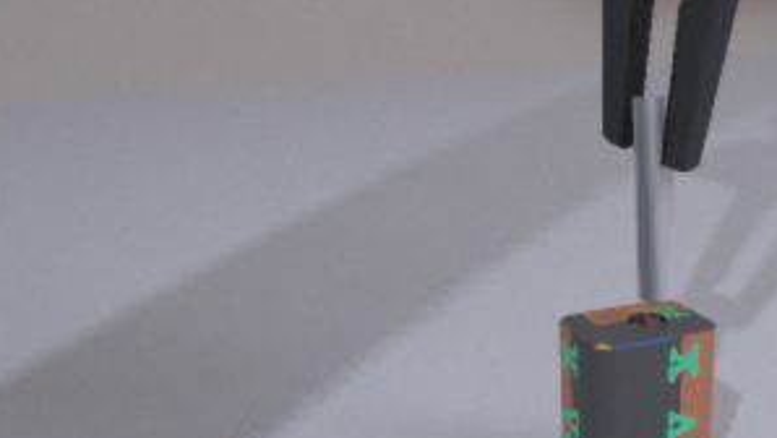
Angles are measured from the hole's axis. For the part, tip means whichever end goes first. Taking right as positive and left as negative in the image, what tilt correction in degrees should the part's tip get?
-2°
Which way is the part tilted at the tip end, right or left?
Right
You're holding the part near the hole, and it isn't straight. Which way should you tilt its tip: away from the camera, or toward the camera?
away
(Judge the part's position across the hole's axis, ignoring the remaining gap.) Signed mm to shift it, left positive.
2.3 mm
